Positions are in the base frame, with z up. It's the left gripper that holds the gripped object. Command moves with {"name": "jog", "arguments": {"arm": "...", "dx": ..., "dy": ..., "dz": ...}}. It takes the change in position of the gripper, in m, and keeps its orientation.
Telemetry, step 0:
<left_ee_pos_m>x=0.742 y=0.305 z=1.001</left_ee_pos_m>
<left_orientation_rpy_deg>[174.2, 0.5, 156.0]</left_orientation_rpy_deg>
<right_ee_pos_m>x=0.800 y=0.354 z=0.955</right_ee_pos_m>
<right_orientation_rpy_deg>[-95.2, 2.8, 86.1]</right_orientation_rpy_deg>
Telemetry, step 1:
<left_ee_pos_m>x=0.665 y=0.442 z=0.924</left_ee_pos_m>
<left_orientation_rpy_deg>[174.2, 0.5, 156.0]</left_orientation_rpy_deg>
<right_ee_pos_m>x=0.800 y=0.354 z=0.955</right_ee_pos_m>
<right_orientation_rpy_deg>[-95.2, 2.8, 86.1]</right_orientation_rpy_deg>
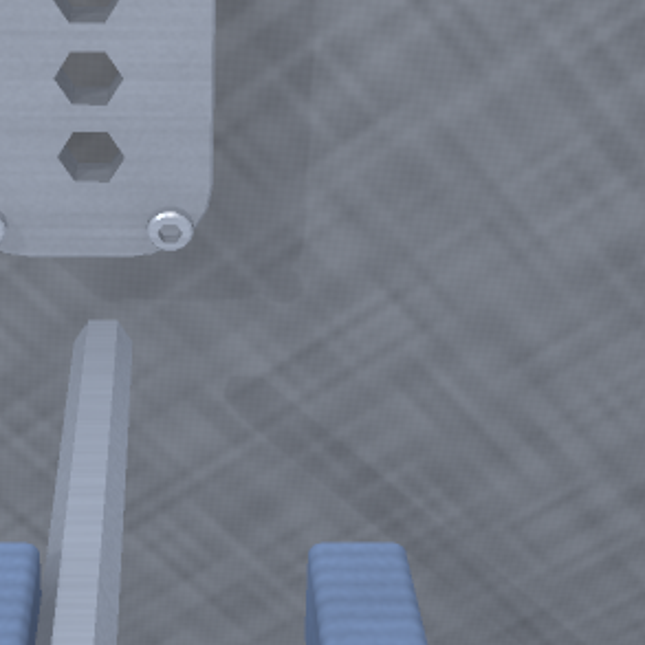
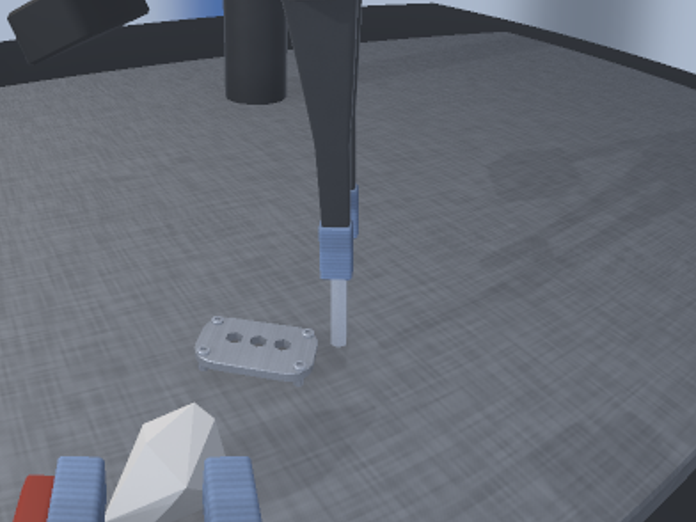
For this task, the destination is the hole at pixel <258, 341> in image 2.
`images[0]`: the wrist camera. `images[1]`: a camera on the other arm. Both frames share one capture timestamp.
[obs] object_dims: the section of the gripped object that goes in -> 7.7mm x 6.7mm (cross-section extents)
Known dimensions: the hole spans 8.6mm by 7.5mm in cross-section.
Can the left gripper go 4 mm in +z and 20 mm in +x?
{"name": "jog", "arguments": {"arm": "left", "dx": 0.020, "dy": 0.000, "dz": 0.004}}

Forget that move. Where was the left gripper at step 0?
x=0.742 y=0.305 z=1.001

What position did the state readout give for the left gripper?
x=0.665 y=0.442 z=0.924
